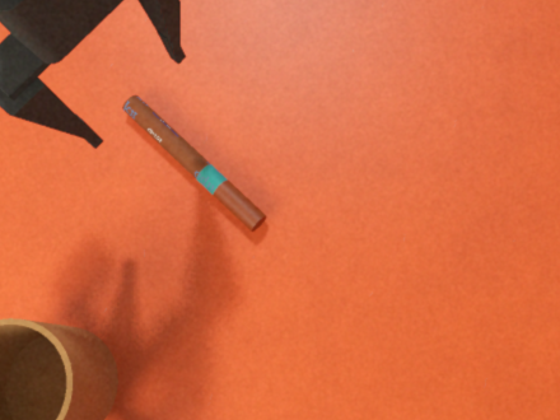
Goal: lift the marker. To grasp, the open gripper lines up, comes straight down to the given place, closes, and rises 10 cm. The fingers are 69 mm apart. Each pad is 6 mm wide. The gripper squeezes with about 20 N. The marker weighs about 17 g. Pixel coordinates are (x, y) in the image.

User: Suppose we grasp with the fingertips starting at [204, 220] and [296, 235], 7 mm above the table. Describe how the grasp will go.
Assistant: It slips out as the fingers close.
